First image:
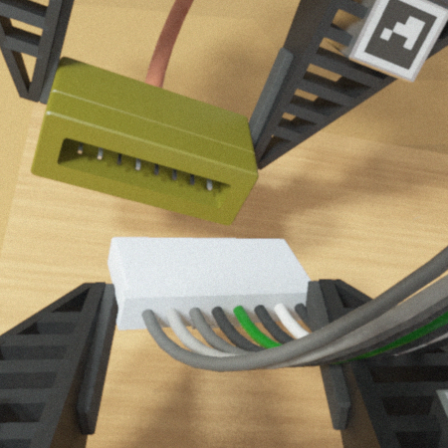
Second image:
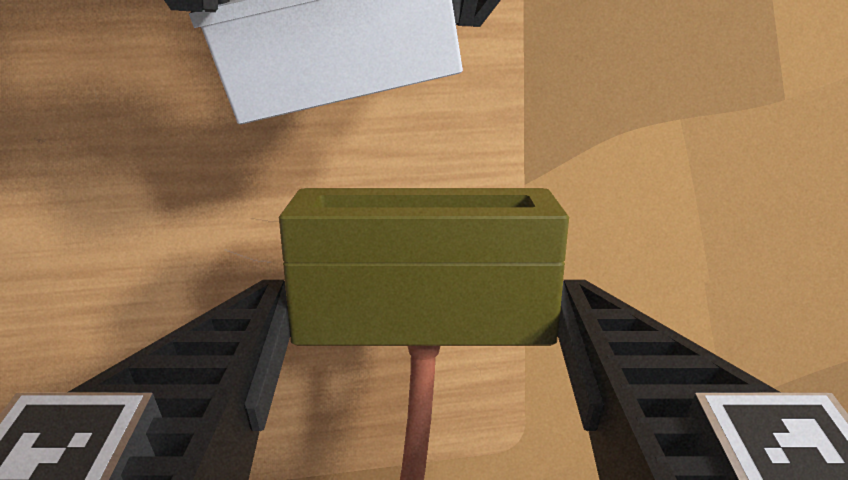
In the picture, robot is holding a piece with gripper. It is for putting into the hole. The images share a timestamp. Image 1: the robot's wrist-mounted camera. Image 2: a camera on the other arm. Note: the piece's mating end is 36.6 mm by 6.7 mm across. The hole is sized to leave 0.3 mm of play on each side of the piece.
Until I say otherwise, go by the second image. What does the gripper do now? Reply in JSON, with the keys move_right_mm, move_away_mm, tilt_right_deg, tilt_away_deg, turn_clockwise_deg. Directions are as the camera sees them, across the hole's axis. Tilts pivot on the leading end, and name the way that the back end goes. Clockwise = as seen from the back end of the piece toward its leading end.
{"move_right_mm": 11.9, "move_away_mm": -2.0, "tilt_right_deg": 12, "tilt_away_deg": 10, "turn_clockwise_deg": 7}
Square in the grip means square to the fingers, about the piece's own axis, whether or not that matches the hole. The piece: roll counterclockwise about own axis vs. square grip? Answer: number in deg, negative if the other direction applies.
-15
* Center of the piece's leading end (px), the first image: [200, 250]
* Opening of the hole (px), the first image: [147, 175]
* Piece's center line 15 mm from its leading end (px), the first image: [223, 301]
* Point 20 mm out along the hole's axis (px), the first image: [144, 240]
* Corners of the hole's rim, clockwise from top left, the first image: [63, 136], [233, 185], [220, 209], [56, 164]
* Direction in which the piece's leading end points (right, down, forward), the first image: [-0.31, -0.59, 0.75]
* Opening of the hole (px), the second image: [424, 201]
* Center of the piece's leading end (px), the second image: [350, 93]
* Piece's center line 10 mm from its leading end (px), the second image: [333, 30]
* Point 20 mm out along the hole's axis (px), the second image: [424, 80]
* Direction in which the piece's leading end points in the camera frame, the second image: [0.19, 0.84, 0.51]
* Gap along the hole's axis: 17.9 mm
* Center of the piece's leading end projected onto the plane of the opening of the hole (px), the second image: [355, 198]
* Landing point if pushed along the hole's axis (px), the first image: [196, 193]
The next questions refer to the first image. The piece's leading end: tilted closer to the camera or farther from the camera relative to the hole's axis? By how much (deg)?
Farther, 6 deg
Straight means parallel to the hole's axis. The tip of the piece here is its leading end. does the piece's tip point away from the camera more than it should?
yes
